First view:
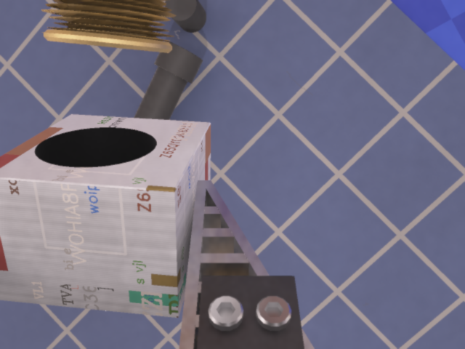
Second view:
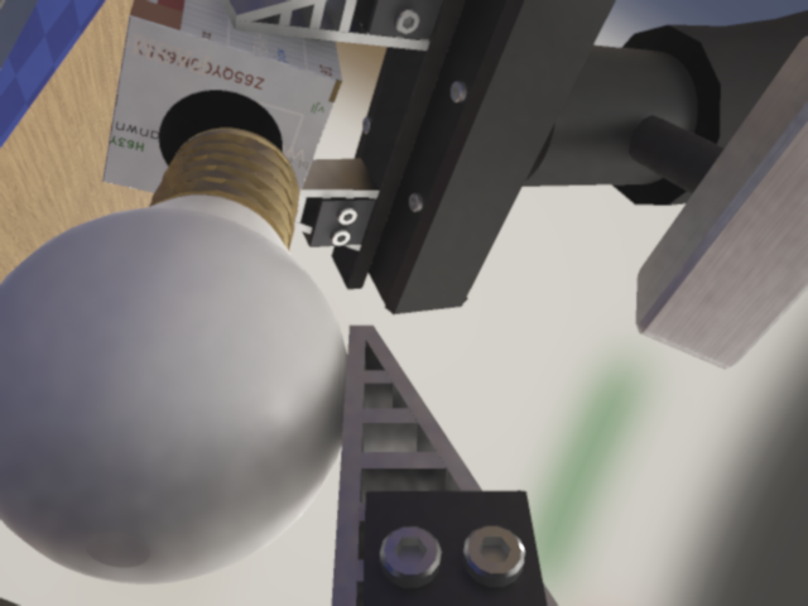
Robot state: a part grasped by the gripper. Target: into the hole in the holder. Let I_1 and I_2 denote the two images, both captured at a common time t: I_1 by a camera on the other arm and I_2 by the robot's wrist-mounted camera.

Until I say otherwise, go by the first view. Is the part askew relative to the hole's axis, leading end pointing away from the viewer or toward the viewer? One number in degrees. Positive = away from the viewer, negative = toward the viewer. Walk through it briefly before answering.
If it were straight, the part would be seen about 83° from end-on
It's seen about 90° from end-on
Its tail end leans 90 - 83 = 7° away from the viewer, so its leading end points toward the viewer
Answer: -7
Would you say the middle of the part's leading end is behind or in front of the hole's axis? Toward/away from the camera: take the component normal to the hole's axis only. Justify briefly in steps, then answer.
The first view: leading end at (110, 47), hole at (98, 144)
The second view: leading end at (235, 185), hole at (221, 145)
Let g be the gap along the axis, d the offset away from the first view's camera, and s the offset to the right in the first view
s ≈ 4.6 mm
In the first view it looks 19.7 mm out along the axis: 0.94 g + 0.33 d - 0.01 s = 19.7
In the second view it looks 3.0 mm across the axis (right is positive): -0.98 d - 0.22 s = 3.0
Solving: g = 22.4 mm, d = -4.1 mm
Answer: in front
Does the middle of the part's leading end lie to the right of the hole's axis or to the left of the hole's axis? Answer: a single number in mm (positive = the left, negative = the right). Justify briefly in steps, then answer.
Leading end at (110, 47), hole at (98, 144)
Gap along the axis ≈ 22.4 mm
Pushed straight in, it lands at (119, 149)
Its miss has a component of 20.7 px to the right
Scale that way ≈ 4.54 px/mm
Offset = 20.7 / 4.54 = 4.6 mm
Answer: -4.6
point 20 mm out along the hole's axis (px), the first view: (88, 56)
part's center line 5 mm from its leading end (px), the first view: (111, 21)
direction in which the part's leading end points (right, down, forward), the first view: [-0.10, 0.96, 0.26]
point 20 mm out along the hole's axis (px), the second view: (218, 198)
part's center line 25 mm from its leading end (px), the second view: (212, 258)
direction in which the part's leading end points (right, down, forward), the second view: [-0.02, -0.63, 0.78]
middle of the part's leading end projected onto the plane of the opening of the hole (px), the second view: (237, 125)
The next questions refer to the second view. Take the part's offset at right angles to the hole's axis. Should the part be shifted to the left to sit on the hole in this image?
Yes
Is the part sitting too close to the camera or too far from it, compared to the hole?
Too close
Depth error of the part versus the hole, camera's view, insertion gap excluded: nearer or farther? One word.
nearer
